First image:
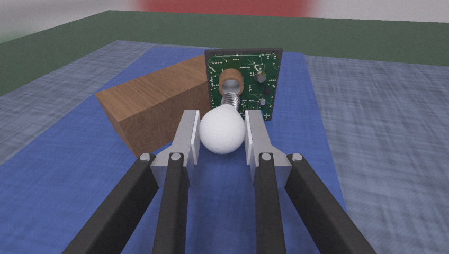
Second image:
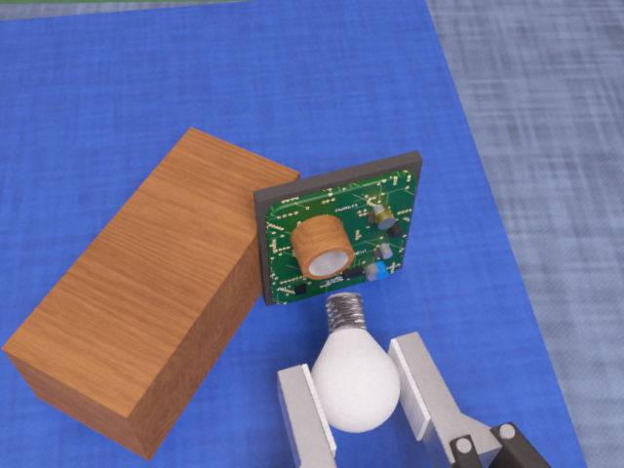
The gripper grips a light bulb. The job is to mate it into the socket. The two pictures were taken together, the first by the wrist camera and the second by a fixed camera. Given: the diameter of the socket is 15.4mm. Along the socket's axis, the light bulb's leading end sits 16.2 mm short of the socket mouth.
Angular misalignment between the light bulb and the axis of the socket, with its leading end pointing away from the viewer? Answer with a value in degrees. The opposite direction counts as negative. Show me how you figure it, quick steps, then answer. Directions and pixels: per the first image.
Leading end at (231, 98)
30 mm back along its center line: (223, 128)
If it were straight, that would be at (232, 124)
The difference has a component of 4.8 px away from the viewer
At about 1.14 px/mm, that's 4.8 / 1.14 = 4.2 mm
Its back end leans asin(4.2 / 30) = 8° that way, so its leading end points toward the viewer
Final answer: -8
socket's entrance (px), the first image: (231, 88)
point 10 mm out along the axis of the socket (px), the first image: (231, 94)
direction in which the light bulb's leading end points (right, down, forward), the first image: [0.21, -0.76, 0.61]
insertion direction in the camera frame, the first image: [0.00, -0.67, 0.74]
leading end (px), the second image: (343, 298)
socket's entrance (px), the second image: (328, 263)
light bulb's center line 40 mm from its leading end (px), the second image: (357, 408)
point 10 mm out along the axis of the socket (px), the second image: (337, 285)
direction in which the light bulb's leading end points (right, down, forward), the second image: [-0.10, -0.89, 0.45]
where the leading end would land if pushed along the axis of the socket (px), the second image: (328, 262)
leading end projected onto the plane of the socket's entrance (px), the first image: (231, 87)

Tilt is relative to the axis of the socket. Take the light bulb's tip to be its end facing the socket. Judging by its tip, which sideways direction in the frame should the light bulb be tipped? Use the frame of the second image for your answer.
Left

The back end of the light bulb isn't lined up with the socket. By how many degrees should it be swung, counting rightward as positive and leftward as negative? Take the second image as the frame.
+14°
